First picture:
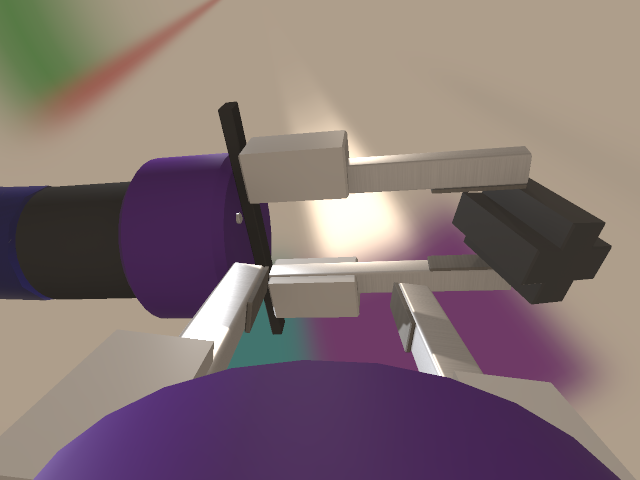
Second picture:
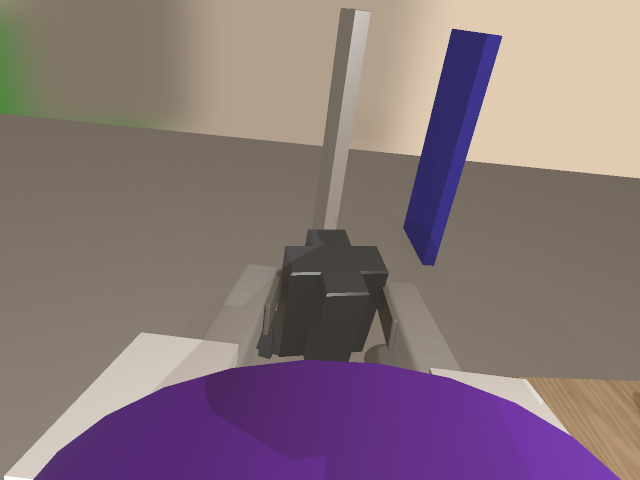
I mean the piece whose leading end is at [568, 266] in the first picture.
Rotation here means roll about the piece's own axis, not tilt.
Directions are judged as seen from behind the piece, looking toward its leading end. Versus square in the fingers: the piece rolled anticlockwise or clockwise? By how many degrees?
15° anticlockwise

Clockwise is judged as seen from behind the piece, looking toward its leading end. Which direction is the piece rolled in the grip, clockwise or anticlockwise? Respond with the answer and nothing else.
Anticlockwise

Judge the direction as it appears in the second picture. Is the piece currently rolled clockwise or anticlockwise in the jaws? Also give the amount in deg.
15° anticlockwise

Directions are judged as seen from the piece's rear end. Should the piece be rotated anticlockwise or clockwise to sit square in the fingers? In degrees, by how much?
15° clockwise
